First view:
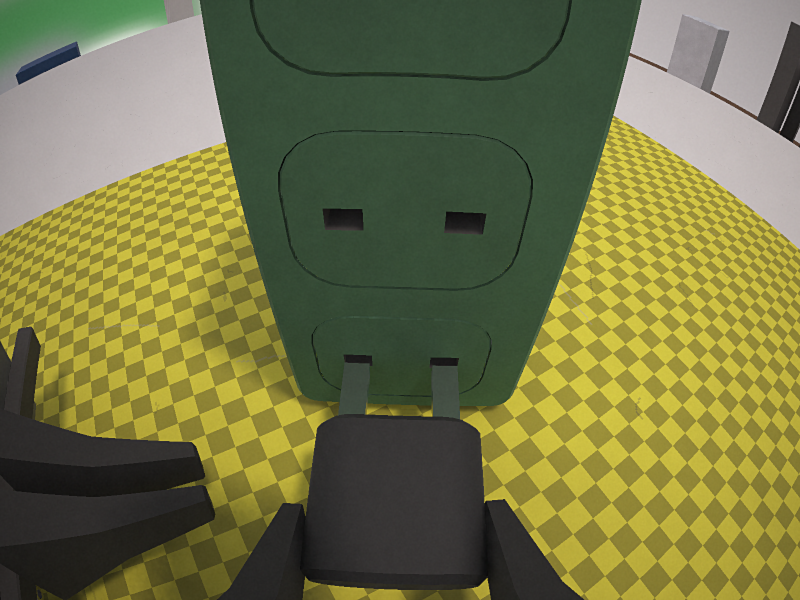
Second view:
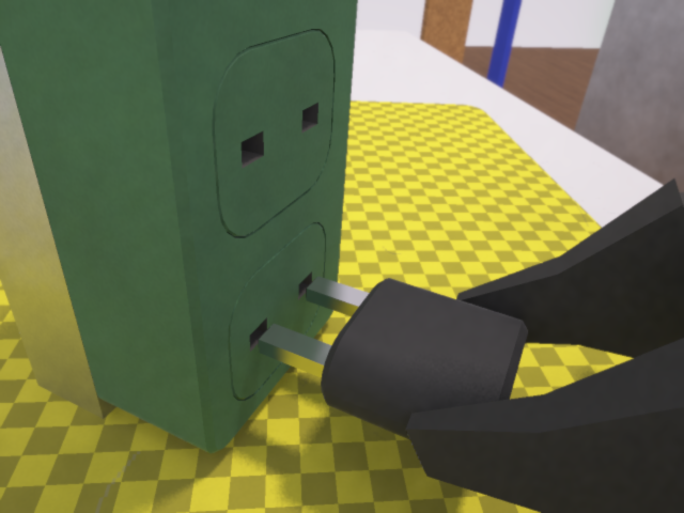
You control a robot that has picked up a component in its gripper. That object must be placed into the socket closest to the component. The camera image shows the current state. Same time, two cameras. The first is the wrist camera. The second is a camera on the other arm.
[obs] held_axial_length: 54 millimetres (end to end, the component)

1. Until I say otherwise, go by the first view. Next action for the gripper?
It's lined up and straight, so push it straight in.
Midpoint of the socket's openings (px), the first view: (401, 361)
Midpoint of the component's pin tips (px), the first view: (400, 367)
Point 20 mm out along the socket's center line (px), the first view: (398, 433)
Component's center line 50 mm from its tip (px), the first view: (394, 569)
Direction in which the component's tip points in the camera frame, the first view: [0.02, -0.74, 0.67]
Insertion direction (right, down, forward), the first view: [0.02, -0.74, 0.67]
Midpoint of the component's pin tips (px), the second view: (289, 310)
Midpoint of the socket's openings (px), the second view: (283, 308)
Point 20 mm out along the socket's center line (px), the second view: (357, 335)
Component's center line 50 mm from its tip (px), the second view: (492, 385)
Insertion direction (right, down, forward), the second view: [-0.90, -0.28, 0.33]
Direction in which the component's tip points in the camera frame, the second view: [-0.90, -0.28, 0.33]
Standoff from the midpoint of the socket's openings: 1.6 mm
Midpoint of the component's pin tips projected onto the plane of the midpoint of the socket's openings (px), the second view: (283, 308)
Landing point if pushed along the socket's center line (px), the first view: (401, 362)
